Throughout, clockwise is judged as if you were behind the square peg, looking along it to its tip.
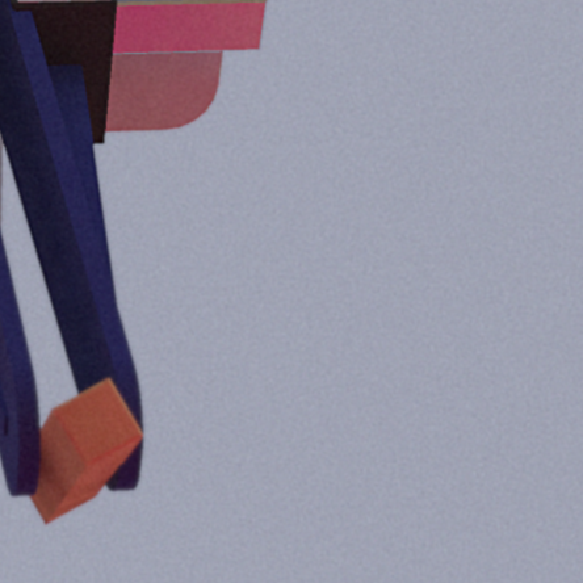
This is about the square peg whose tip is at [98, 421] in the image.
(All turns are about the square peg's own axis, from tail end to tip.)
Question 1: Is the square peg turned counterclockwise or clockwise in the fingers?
clockwise

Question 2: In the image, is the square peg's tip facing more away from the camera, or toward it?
toward
